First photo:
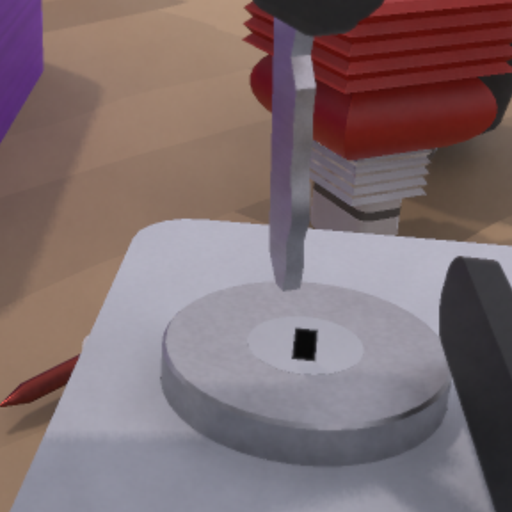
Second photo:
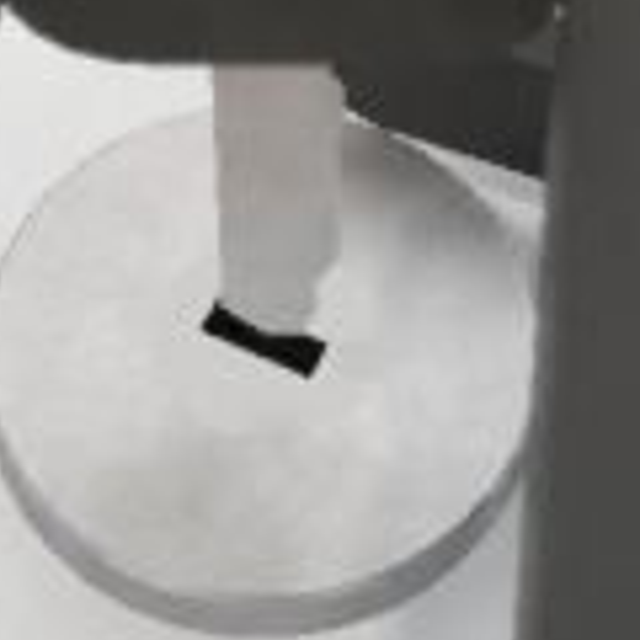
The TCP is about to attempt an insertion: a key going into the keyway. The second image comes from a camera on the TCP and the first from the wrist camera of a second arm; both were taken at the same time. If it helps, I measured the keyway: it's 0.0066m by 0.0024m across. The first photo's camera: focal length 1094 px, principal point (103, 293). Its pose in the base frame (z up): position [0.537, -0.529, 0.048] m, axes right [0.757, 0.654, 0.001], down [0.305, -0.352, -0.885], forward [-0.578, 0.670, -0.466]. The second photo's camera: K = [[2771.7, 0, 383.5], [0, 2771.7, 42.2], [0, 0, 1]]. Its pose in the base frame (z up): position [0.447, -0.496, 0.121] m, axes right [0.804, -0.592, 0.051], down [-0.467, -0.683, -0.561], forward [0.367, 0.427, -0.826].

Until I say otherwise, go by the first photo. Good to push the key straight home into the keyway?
No. Tilt the key's rear end 3° right, pivoting on its leading end. Turn it 25° clockwise, as seen from its rear end. Move the key 2.3 mm right and 2.1 mm away from the camera. Then slide it straight in.
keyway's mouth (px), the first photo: (305, 344)
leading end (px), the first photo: (288, 286)
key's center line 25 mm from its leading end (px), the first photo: (296, 39)
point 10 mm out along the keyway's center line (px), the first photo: (313, 259)
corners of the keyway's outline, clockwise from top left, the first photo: (295, 328), (317, 330), (315, 361), (291, 359)
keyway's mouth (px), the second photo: (264, 337)
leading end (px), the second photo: (284, 316)
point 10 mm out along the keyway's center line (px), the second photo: (267, 243)
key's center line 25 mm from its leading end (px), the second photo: (283, 60)
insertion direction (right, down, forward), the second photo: [-0.05, 0.56, 0.83]
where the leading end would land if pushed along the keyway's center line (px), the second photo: (281, 387)
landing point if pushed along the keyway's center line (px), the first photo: (282, 352)
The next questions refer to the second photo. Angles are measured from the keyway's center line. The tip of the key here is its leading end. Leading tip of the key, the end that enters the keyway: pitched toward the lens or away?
Away
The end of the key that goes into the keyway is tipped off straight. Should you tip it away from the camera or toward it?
toward
